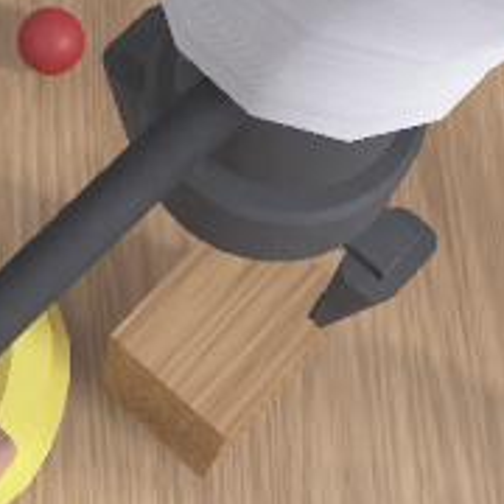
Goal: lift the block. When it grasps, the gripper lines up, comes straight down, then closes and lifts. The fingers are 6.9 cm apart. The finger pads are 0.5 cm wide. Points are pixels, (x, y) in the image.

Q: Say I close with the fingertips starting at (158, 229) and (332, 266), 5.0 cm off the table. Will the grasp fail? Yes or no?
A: Yes
